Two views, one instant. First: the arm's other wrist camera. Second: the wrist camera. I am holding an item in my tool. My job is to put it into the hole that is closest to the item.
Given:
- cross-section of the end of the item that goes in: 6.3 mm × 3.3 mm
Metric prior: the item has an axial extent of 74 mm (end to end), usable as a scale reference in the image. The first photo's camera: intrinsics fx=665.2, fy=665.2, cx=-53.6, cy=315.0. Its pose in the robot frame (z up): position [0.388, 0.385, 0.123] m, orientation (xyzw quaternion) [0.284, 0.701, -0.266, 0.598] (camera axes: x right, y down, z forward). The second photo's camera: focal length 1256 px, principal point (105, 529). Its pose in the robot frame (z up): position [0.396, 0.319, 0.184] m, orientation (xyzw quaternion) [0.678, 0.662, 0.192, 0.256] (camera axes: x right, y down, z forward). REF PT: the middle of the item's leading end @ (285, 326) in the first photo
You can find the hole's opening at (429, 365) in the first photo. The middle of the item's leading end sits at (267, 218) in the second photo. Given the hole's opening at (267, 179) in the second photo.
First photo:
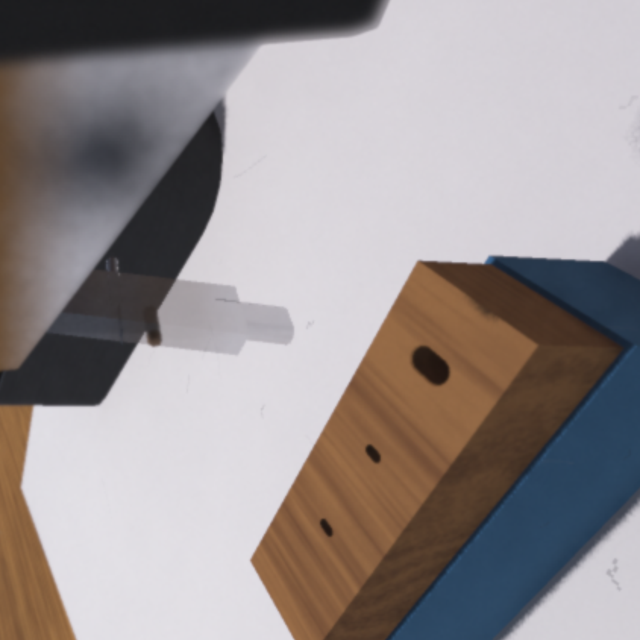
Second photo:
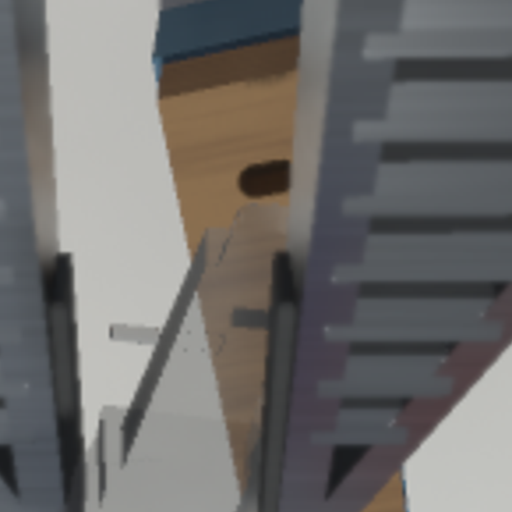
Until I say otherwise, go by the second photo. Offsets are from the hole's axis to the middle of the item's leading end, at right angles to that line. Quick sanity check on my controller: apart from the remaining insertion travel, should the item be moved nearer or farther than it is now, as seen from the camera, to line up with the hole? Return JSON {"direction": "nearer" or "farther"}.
{"direction": "farther"}
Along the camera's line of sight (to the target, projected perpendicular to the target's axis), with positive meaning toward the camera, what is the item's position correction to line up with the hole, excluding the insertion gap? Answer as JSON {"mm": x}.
{"mm": -6.5}
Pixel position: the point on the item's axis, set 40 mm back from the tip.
(183, 452)
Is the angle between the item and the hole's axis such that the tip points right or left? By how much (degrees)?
Right, 10.8°
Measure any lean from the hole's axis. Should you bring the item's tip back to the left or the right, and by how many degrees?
The left, 10.8°
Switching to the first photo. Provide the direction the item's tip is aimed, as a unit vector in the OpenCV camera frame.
[0.99, 0.12, -0.03]
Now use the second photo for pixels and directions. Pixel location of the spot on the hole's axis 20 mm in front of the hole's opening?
(272, 249)
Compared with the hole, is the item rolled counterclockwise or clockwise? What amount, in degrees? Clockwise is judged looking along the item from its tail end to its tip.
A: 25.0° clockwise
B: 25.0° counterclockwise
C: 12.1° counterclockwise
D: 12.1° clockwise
D
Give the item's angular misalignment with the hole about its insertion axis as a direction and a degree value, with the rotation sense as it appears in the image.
clockwise 12.1 deg
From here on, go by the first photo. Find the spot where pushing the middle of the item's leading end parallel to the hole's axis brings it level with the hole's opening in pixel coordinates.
(453, 331)
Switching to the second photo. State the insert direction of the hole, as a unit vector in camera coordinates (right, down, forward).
[0.08, -0.60, 0.80]
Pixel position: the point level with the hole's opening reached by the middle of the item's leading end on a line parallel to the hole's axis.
(261, 126)
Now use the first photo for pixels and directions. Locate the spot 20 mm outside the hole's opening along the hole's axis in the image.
(310, 362)
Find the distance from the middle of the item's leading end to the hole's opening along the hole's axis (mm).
27.0 mm
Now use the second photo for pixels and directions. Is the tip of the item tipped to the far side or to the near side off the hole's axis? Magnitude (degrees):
Near side, 2.4°
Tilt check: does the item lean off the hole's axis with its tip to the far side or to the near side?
Near side
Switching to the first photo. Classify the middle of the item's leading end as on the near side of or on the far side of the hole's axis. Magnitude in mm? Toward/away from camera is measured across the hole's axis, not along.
Near side, 4.0 mm
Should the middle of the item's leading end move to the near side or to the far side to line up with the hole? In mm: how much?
Far side, 4.0 mm
